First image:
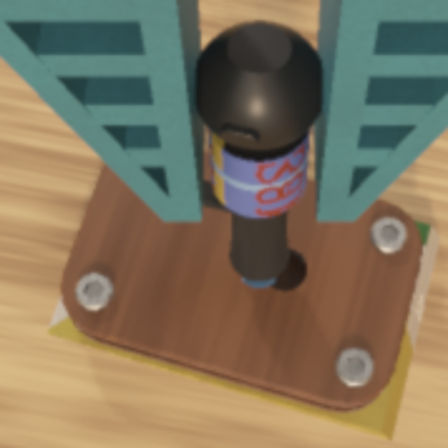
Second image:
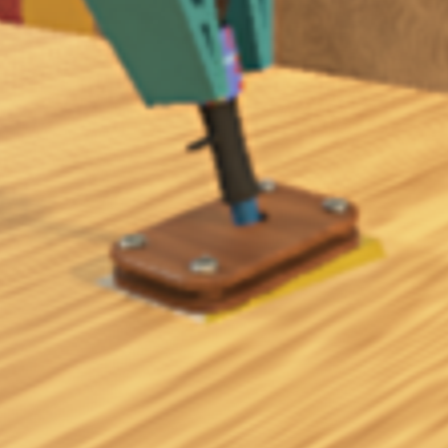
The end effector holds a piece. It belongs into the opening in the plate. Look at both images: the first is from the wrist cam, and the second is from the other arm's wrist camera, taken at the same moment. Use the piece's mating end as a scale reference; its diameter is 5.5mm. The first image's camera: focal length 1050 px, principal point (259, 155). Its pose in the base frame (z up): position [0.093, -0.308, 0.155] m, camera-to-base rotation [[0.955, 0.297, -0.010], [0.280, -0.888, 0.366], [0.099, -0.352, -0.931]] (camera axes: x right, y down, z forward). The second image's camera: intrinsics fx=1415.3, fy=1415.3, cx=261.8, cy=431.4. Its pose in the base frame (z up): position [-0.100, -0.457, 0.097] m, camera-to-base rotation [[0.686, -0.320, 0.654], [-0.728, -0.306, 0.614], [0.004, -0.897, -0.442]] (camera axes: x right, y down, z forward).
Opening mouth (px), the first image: (284, 269)
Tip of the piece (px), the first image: (259, 271)
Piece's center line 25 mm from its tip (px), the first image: (259, 179)
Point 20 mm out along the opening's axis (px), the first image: (291, 225)
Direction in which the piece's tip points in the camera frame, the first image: [0.00, 0.54, 0.84]
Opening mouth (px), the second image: (253, 217)
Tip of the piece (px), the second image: (247, 221)
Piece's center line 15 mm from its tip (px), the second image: (229, 148)
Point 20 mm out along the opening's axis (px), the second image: (247, 120)
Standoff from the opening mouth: 0.6 mm
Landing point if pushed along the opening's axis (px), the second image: (247, 223)
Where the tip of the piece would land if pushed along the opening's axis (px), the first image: (259, 272)
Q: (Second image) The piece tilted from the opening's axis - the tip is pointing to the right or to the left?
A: Right
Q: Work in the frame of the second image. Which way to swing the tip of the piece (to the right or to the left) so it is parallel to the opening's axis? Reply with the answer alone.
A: Left
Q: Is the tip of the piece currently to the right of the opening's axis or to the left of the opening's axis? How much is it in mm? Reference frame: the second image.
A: 1.3 mm left
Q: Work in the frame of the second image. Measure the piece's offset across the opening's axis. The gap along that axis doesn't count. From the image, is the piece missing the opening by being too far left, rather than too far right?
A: Yes
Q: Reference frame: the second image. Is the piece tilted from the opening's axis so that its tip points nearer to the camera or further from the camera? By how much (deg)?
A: 4 deg nearer
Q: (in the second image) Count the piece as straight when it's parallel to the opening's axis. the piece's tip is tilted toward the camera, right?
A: yes
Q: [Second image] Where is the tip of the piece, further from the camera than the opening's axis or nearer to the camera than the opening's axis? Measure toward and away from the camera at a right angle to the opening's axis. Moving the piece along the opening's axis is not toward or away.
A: Nearer
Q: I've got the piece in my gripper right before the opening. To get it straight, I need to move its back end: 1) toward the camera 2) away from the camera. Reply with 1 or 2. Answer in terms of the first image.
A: 1
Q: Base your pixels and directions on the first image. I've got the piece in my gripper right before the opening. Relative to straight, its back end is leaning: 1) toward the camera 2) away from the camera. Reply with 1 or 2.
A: 2
